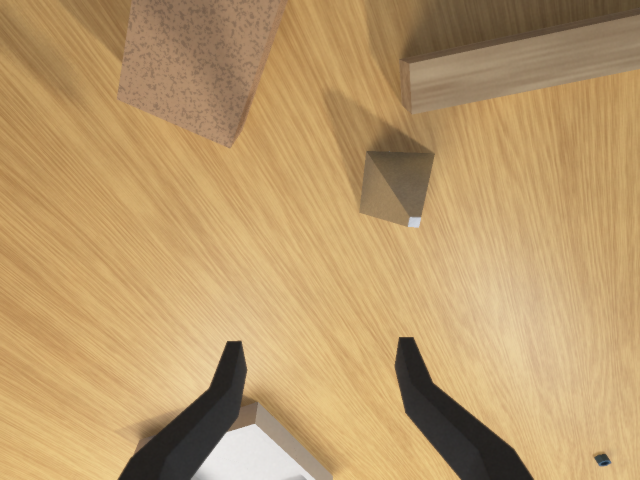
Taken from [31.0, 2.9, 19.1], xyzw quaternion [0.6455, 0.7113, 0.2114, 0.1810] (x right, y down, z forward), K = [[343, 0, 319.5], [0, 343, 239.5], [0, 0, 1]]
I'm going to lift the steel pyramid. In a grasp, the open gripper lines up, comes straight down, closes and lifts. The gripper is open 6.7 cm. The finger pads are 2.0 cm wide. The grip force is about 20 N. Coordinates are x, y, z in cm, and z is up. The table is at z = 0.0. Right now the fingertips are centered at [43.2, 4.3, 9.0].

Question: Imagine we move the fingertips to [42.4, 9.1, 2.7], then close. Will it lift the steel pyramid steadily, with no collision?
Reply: No
